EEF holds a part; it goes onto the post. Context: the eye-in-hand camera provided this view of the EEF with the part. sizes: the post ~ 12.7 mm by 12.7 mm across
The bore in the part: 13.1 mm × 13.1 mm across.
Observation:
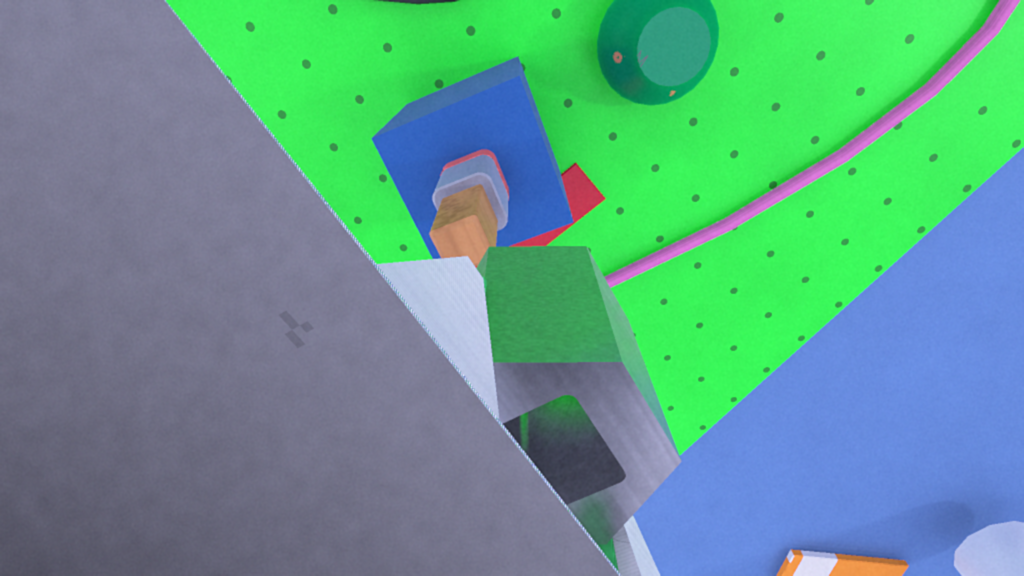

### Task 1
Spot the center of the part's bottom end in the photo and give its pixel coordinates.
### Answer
(536, 319)
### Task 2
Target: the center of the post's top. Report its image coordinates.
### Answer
(462, 247)
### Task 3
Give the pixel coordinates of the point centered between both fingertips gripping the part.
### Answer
(529, 368)
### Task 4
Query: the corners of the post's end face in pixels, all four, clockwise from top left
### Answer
(433, 236), (473, 221), (490, 258), (451, 273)
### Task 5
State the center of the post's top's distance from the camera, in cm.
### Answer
13.6 cm
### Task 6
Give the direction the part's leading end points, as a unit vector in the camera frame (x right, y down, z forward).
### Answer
[0.01, -0.43, 0.90]
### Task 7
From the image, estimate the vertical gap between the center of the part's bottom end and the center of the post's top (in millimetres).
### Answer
50 mm
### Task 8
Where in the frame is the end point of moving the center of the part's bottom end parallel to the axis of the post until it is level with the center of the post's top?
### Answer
(529, 210)
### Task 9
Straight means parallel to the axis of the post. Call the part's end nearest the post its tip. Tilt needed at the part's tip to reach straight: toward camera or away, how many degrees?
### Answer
Toward, 2°
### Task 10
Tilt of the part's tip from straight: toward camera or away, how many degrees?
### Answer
Away, 2°
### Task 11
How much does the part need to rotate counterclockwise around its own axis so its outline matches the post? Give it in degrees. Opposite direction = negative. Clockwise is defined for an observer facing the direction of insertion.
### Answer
-9
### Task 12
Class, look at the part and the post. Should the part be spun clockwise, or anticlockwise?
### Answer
clockwise
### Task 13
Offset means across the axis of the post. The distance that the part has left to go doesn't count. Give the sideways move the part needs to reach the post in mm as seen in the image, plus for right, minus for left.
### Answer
-15 mm
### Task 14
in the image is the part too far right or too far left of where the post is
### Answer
too far right
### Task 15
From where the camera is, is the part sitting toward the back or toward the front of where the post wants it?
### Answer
front
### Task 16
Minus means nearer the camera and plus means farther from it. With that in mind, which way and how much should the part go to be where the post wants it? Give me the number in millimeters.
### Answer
+11 mm
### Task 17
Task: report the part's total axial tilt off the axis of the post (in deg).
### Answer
2°
